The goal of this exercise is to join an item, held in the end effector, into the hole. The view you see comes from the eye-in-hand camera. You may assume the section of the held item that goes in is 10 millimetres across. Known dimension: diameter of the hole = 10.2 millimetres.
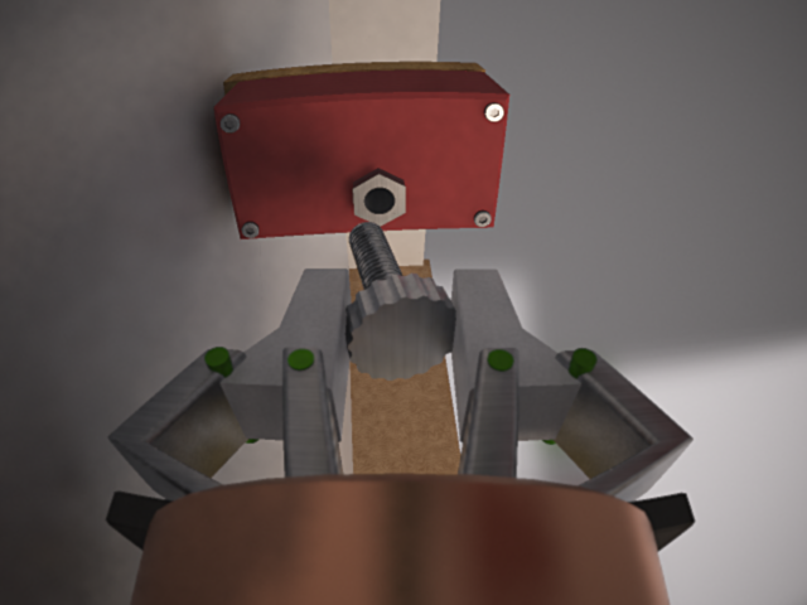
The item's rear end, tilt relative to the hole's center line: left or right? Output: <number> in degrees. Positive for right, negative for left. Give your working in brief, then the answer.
Tip at (365, 236)
30 mm back along its center line: (392, 307)
If it were straight, that would be at (368, 310)
The difference has a component of 24.4 px right
At about 4.53 px/mm, that's 24.4 / 4.53 = 5.4 mm
Its rear end leans asin(5.4 / 30) = 10° that way, so its tip points left
Answer: +10
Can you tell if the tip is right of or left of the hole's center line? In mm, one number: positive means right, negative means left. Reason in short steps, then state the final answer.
Tip at (365, 236), hole at (379, 201)
Gap along the axis ≈ 26.6 mm
Pushed straight in, it lands at (364, 192)
Its miss has a component of 14.4 px left
Scale that way ≈ 3.1 px/mm
Offset = 14.4 / 3.1 = 4.6 mm
Answer: -4.6
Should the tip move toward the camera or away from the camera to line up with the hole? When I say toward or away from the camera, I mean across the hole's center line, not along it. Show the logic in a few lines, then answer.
Tip at (365, 236), hole at (379, 201)
Gap along the axis ≈ 26.6 mm
Pushed straight in, it lands at (364, 192)
Its miss has a component of 9.8 px toward the camera
Scale that way ≈ 2.72 px/mm
Offset = 9.8 / 2.72 = 3.6 mm
Answer: Away
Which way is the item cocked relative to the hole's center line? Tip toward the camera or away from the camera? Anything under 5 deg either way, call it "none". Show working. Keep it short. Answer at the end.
Tip at (365, 236)
30 mm back along its center line: (392, 307)
If it were straight, that would be at (368, 310)
The difference has a component of 0.3 px toward the camera
At about 3.37 px/mm, that's 0.3 / 3.37 = 0.1 mm
Its rear end leans asin(0.1 / 30) = 0° that way
Answer: none
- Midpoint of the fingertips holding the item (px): (401, 300)
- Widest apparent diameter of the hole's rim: 31 px
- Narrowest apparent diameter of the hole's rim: 27 px
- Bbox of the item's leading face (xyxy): [348, 221, 382, 251]
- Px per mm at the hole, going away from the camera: 2.7
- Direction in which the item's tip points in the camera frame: [-0.26, -0.63, 0.73]
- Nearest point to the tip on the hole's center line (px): (383, 246)
